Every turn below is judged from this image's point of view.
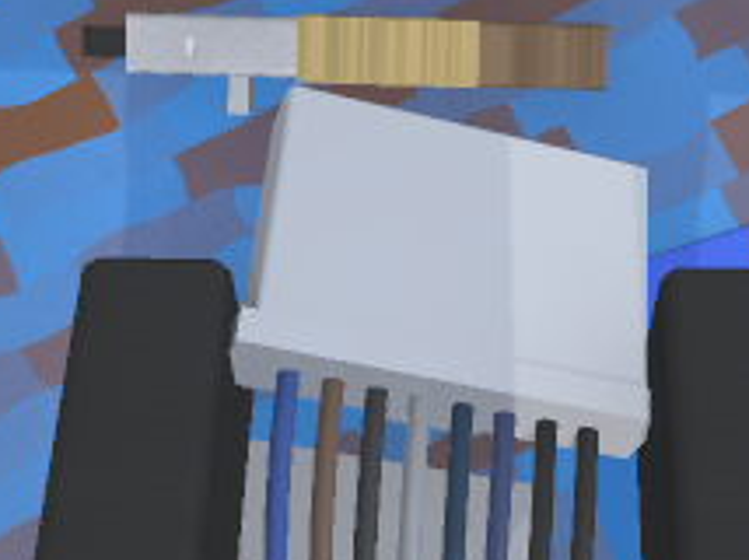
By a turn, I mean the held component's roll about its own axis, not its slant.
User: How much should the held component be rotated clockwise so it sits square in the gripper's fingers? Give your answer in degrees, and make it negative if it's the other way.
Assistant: -17
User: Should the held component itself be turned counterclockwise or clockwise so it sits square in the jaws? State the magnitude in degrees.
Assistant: 17 degrees counterclockwise
